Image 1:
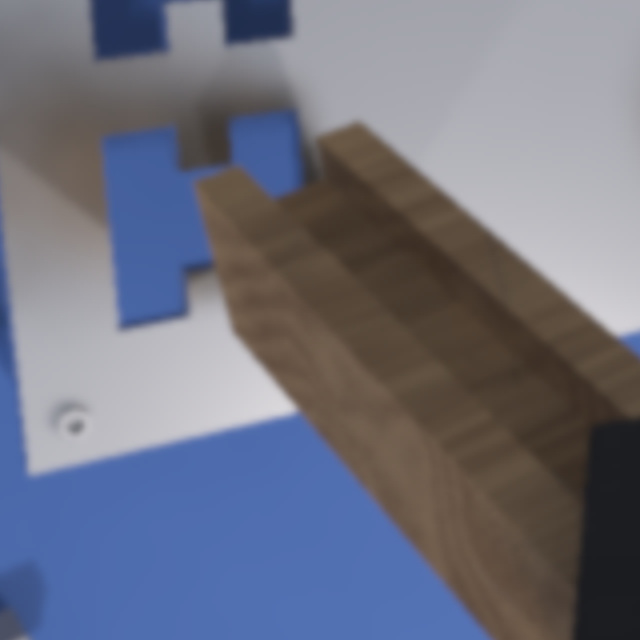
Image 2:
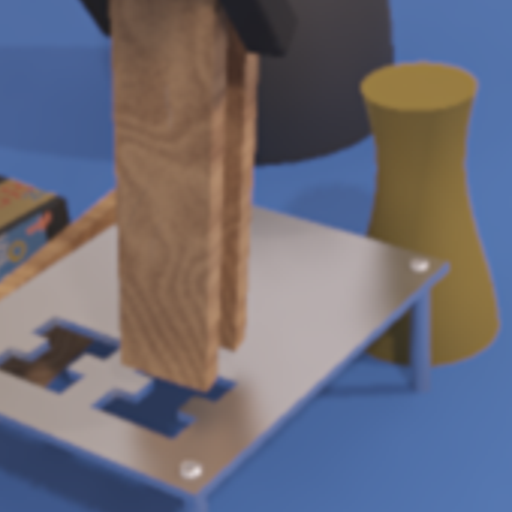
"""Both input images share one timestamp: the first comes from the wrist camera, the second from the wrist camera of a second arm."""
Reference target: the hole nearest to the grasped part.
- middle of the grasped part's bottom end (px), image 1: (292, 223)
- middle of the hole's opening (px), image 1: (209, 218)
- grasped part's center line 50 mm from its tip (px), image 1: (491, 423)
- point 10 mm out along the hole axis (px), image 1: (240, 241)
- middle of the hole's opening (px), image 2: (164, 394)
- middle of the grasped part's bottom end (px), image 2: (184, 354)
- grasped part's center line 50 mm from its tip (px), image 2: (185, 167)
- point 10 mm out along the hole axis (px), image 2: (159, 358)
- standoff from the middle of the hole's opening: 6.5 mm
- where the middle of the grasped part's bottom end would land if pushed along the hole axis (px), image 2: (187, 377)
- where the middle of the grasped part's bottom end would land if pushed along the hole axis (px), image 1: (272, 209)

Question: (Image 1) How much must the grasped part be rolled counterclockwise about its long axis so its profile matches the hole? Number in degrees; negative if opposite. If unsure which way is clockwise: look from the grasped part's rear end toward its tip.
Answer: -12.2

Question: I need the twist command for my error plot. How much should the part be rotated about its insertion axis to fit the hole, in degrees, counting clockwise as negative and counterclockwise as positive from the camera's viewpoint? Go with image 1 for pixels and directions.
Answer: -12.2°

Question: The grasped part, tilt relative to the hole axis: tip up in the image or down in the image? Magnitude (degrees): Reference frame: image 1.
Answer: up, 8.3 degrees

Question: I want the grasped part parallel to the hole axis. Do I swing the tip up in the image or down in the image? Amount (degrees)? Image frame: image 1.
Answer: down, 8.3 degrees
